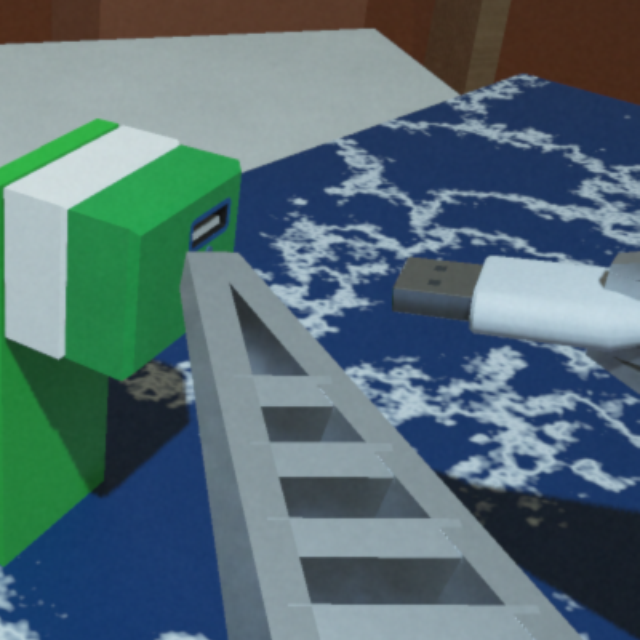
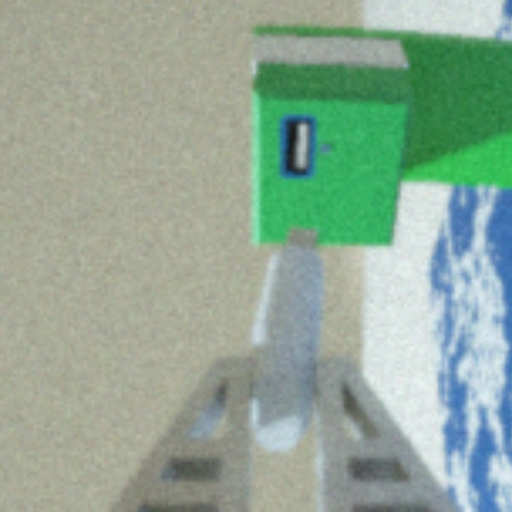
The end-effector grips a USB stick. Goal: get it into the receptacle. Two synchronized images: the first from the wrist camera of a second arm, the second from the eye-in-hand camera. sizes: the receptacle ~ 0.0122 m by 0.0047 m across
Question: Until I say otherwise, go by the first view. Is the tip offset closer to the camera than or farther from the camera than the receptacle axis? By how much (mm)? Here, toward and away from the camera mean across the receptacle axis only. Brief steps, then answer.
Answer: The first view: tip at (399,283), receptacle at (210,225)
The second view: tip at (302,262), receptacle at (297,147)
Let g be the gap along the axis, d the offset away from the first view's camera, and s the offset downward in the first view
s ≈ 0.0 mm
In the first view it looks 32.0 mm out along the axis: 0.91 g + 0.42 d = 32.0
In the second view it looks 17.8 mm out along the axis: 0.51 g - 0.73 d + 0.47 s = 17.8
Solving: g = 35.1 mm, d = 0.1 mm
So: Farther, 0.1 mm
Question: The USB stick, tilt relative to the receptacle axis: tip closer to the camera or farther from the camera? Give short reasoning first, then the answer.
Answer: If it were straight, the USB stick would be seen about 74° from end-on
It's seen about 81° from end-on
Its back end leans 81 - 74 = 7° farther from the camera, so its tip points closer to the camera
So: Closer
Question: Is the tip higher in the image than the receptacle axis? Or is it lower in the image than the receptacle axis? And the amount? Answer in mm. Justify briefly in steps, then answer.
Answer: Tip at (399,283), receptacle at (210,225)
Gap along the axis ≈ 35.3 mm
Pushed straight in, it lands at (210,225)
Its miss has a component of 0.1 px up in the image
Scale that way ≈ 5.54 px/mm
Offset = 0.1 / 5.54 = 0.0 mm
So: 0.0 mm
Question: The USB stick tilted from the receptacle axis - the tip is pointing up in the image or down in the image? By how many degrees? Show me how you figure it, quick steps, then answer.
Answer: Tip at (399,283)
30 mm back along its center line: (607,308)
If it were straight, that would be at (596,343)
The difference has a component of 37.2 px up in the image
At about 6.73 px/mm, that's 37.2 / 6.73 = 5.5 mm
Its back end leans asin(5.5 / 30) = 11° that way, so its tip points down in the image
So: Down, 11°
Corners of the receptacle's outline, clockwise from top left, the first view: (193,225), (228,202), (225,225), (191,249)
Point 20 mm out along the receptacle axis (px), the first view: (312,257)
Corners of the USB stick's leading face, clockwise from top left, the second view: (289,226), (318,228), (315,296), (287,294)
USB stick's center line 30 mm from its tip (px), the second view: (283,377)
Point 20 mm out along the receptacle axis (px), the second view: (300,206)
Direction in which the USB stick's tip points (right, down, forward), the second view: [0.11, -0.60, 0.79]
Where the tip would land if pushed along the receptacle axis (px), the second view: (297,147)
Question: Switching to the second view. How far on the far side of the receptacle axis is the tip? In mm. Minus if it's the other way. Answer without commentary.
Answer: 0.0
